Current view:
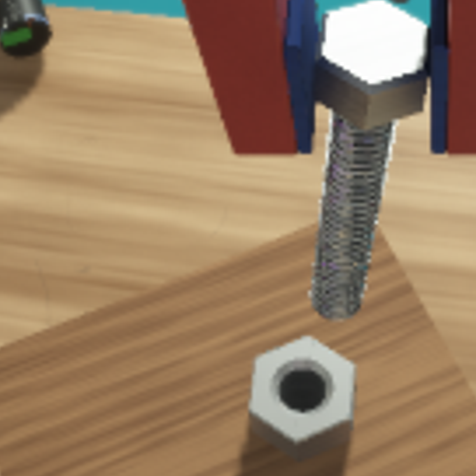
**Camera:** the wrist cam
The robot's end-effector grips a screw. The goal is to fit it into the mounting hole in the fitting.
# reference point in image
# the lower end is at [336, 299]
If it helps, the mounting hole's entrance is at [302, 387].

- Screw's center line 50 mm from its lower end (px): [369, 80]
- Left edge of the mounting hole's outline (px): [277, 389]
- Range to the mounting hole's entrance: 19.7 cm
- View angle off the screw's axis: 29.8°
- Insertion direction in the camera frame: [-0.04, 0.59, 0.81]
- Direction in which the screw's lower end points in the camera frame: [-0.13, 0.61, 0.78]
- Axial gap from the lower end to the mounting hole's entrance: 30.3 mm
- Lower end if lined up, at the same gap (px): [292, 306]
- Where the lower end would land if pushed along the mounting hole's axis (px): [339, 380]
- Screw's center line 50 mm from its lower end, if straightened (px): [328, 90]

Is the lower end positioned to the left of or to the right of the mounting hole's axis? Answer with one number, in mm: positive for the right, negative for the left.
6.6

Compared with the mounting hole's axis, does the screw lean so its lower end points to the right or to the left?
Left

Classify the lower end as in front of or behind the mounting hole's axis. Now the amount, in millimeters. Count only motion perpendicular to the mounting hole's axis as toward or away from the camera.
Behind, 0.7 mm

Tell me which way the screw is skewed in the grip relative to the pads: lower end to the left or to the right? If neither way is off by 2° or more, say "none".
Left

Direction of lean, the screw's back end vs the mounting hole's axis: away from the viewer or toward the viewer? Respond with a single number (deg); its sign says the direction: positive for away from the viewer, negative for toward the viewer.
1.4
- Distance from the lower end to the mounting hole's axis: 6.6 mm
